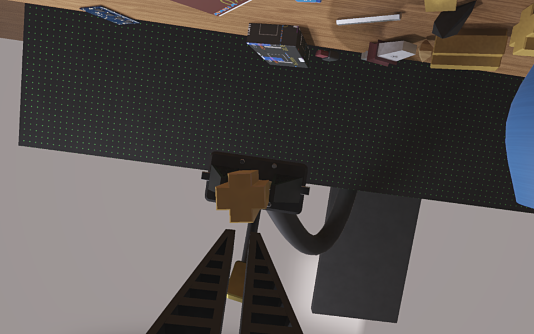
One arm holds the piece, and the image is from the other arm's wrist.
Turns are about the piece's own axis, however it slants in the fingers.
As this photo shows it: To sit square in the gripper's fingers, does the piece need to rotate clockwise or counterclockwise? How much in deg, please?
Clockwise, 10°
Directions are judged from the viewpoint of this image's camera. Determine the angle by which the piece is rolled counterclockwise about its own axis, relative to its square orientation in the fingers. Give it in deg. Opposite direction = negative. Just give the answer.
10
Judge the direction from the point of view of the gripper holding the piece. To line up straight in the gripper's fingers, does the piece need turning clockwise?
No
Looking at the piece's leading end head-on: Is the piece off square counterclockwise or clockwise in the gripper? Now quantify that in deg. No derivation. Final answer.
Counterclockwise, 10°
